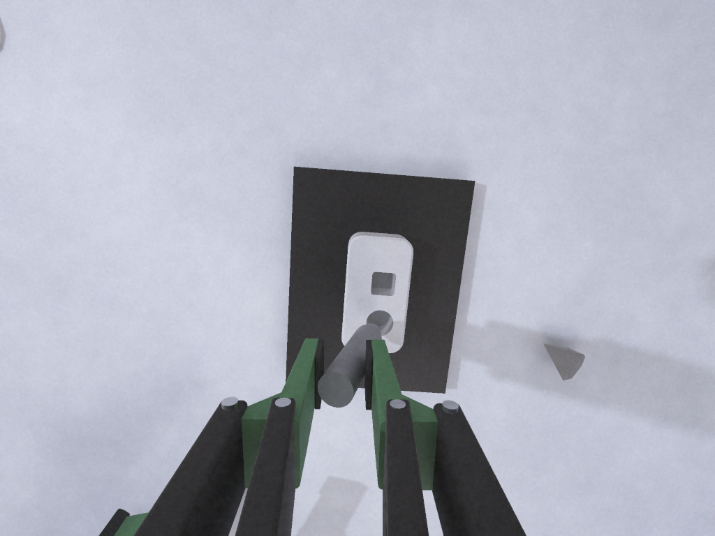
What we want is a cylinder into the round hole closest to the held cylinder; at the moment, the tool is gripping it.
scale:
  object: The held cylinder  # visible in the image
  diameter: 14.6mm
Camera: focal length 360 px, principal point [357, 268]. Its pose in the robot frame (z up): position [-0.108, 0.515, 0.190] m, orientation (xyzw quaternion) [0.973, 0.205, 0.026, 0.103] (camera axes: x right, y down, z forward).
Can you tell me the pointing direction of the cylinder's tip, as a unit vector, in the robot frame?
[0.25, 0.08, -0.96]

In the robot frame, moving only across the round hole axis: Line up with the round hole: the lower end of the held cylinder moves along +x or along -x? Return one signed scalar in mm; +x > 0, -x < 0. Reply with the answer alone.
4

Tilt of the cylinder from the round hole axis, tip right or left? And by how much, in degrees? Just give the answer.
right, 15 degrees

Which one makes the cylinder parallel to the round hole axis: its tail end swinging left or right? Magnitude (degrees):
right, 15 degrees

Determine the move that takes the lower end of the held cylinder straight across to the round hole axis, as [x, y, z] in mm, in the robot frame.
[4.4, 2.7, 0.0]

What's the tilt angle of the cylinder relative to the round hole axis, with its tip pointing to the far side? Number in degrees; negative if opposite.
4

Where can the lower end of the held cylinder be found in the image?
[371, 331]

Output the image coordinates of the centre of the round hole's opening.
[379, 323]

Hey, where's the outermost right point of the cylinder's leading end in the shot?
[380, 331]

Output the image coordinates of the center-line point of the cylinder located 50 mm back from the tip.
[345, 373]

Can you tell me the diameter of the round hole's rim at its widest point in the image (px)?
27 px

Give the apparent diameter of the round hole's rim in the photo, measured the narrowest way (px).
25 px

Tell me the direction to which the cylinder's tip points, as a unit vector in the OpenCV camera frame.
[0.26, -0.18, 0.95]

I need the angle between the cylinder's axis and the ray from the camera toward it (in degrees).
24 degrees

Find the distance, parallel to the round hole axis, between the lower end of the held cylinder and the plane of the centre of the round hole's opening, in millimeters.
12 mm

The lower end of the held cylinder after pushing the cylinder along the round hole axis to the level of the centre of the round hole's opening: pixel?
[370, 324]

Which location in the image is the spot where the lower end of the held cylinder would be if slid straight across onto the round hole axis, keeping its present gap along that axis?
[381, 330]
